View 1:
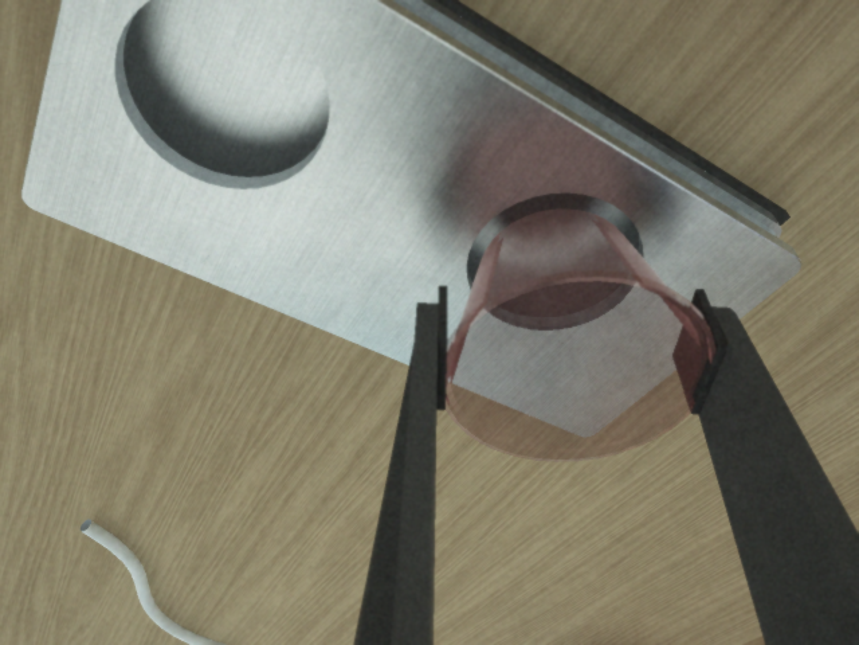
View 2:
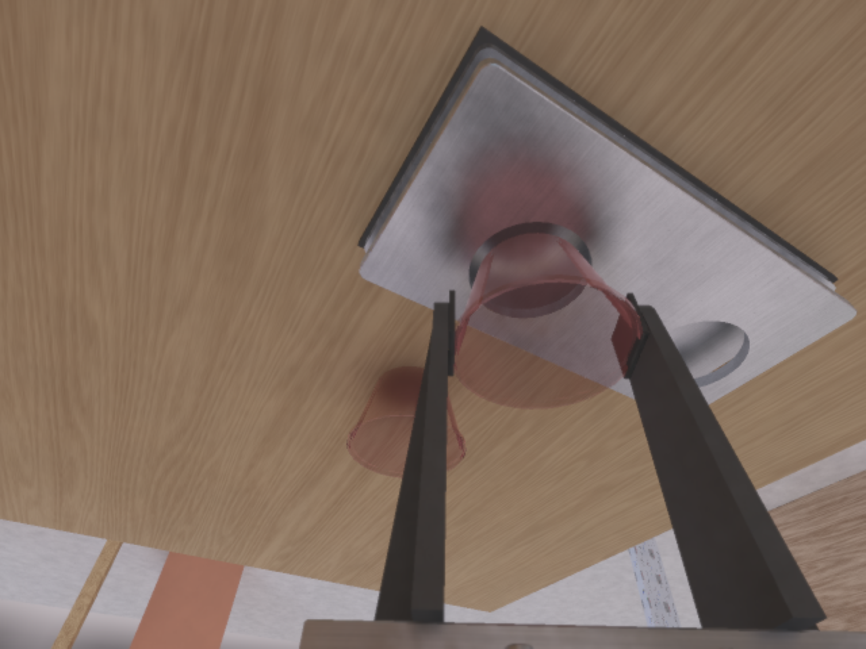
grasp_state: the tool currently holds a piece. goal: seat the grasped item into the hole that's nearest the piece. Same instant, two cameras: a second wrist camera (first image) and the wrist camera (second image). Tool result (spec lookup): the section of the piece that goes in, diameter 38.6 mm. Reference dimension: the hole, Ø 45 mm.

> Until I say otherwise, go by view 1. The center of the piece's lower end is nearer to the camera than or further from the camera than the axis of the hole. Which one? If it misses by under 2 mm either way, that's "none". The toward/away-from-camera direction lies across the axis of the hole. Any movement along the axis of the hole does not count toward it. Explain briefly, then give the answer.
View 1: leading end at (554, 272), hole at (553, 267)
View 2: leading end at (530, 277), hole at (529, 274)
Let g be the gap along the axis, d the offset away from view 1's camera, and s the offset to the right in view 1
s ≈ 0.0 mm
In view 1 it looks 1.2 mm out along the axis: 0.64 g + 0.77 d = 1.2
In view 2 it looks 1.2 mm out along the axis: 0.63 g - 0.77 d = 1.2
Solving: g = 1.9 mm, d = 0.0 mm
=> none
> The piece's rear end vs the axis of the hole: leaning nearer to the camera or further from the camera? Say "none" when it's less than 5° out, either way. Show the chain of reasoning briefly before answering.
If it were straight, the piece would be seen about 40° from end-on
It's seen about 40° from end-on
Its rear end leans 40 - 40 = 0°
=> none
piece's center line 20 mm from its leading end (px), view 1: (564, 326)
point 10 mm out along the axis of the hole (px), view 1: (558, 293)
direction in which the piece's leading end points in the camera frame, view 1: [0.02, -0.69, 0.73]
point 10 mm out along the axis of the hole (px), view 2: (532, 291)
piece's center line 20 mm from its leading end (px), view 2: (536, 314)
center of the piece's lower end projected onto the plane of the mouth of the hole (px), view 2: (529, 274)
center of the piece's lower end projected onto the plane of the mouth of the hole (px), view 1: (553, 267)
